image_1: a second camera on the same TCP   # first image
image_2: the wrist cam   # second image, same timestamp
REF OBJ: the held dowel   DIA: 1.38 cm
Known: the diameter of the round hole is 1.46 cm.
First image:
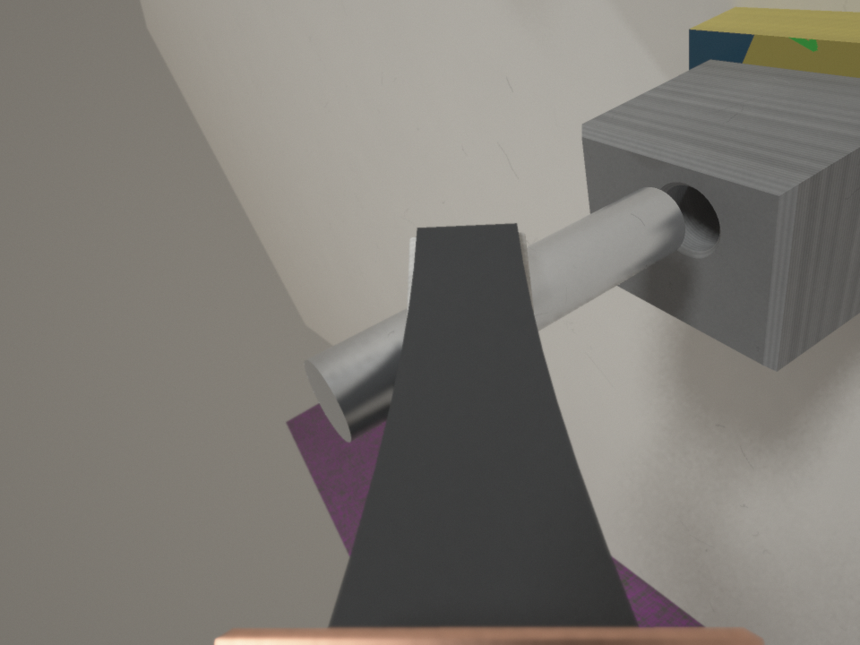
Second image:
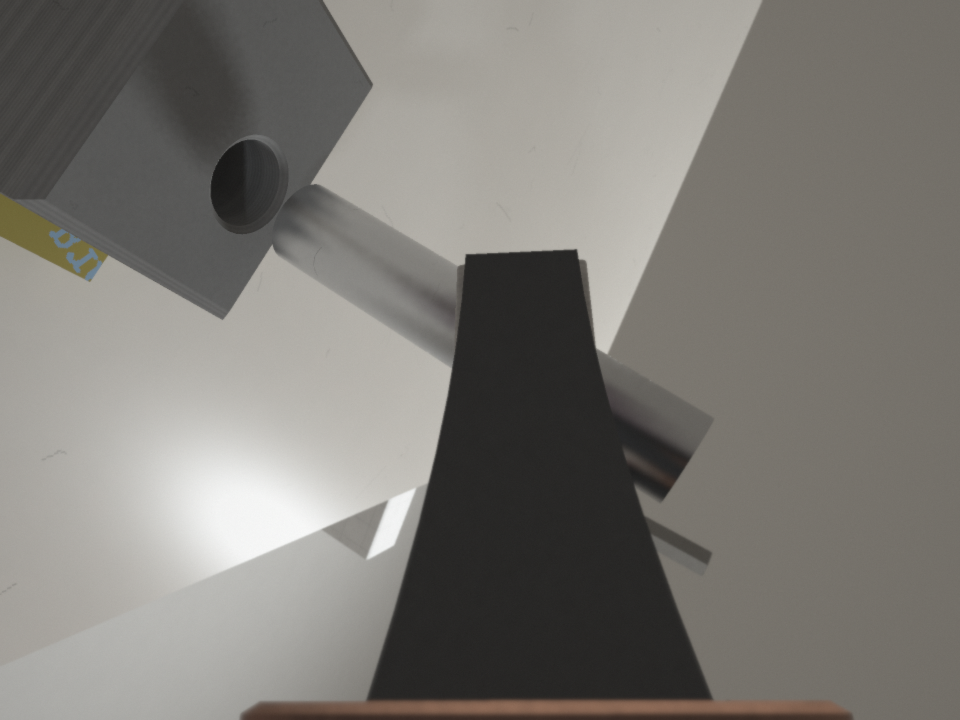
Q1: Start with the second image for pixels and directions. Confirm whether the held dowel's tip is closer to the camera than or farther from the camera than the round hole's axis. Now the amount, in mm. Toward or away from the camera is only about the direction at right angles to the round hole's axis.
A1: 4.4 mm farther
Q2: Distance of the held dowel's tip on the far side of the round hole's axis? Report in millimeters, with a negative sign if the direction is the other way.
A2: 4.4
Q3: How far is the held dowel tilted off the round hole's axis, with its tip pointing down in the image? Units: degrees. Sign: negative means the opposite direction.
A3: -6.1
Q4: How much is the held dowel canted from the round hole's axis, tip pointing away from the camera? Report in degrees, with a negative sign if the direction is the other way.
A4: -4.1
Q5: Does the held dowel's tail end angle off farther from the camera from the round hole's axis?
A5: Yes
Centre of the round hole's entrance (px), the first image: (685, 221)
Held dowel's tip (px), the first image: (654, 221)
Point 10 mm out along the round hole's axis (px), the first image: (648, 242)
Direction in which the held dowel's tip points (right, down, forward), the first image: [0.82, -0.44, 0.37]
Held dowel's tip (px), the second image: (303, 222)
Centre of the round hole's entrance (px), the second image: (251, 185)
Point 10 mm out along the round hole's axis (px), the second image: (295, 205)
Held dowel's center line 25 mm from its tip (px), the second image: (420, 295)
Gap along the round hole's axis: 9.1 mm
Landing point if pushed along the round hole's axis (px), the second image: (264, 204)
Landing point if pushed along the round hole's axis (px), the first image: (689, 201)
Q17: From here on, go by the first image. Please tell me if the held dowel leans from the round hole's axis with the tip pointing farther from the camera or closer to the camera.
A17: Farther
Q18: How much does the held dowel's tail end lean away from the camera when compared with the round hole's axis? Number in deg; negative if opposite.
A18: -7.2
